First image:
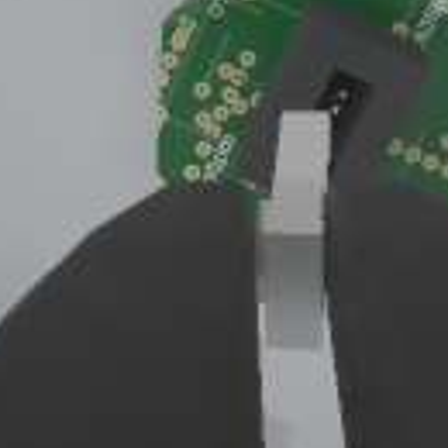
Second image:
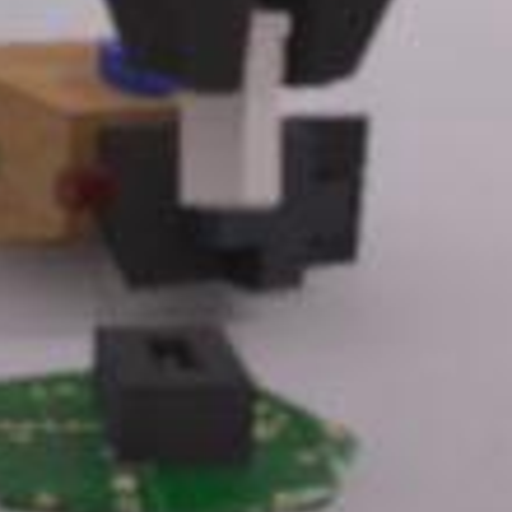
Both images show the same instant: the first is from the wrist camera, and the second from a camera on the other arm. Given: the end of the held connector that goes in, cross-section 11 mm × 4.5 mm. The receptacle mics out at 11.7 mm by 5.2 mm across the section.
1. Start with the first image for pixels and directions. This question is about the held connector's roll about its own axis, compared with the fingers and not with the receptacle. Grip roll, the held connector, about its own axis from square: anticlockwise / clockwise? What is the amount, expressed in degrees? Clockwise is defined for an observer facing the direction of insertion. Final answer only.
1° anticlockwise

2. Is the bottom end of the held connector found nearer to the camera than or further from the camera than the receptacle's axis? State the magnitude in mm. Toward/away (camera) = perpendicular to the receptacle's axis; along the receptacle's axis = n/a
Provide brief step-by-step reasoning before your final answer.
The first image: tip at (305, 157), receptacle at (332, 122)
The second image: tip at (228, 205), receptacle at (173, 354)
Let g be the gap along the axis, d the offset away from the first image's camera, and s the offset to the right in the first image
s ≈ -3.5 mm
In the first image it looks 2.8 mm out along the axis: 0.36 g + 0.93 d + 0.03 s = 2.8
In the second image it looks 16.0 mm out along the axis: 0.96 g + 0.2 d - 0.21 s = 16.0
Solving: g = 16.6 mm, d = -3.3 mm
So: 3.3 mm nearer

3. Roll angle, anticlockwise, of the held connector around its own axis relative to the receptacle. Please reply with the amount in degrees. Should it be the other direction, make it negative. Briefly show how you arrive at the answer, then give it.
Across its tip, its midline runs from (283, 156) to (328, 158)
Matched to the receptacle, that would run from (285, 148) to (326, 166)
So it's rolled about 26° anticlockwise
So: 26

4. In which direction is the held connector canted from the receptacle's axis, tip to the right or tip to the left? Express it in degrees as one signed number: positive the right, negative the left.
8

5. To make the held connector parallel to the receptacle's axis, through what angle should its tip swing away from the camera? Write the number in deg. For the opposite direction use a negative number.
12

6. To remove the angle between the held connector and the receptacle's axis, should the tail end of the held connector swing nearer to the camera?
Yes

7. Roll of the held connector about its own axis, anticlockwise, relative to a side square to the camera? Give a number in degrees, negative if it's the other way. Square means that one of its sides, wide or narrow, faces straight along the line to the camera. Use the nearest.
4

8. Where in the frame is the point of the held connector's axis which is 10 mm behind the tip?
(299, 220)

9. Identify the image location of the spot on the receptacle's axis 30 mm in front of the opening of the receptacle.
(358, 240)

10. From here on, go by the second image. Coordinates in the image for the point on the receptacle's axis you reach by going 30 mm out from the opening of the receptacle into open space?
(192, 77)

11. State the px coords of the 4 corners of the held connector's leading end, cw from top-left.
(180, 205), (243, 205), (278, 206), (214, 206)

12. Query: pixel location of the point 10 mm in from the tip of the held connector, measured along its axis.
(230, 110)

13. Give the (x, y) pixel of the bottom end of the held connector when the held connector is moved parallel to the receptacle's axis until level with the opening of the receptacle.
(217, 356)

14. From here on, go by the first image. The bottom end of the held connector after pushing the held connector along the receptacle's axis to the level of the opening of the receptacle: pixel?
(297, 100)

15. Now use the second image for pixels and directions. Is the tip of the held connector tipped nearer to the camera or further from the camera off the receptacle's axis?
Nearer
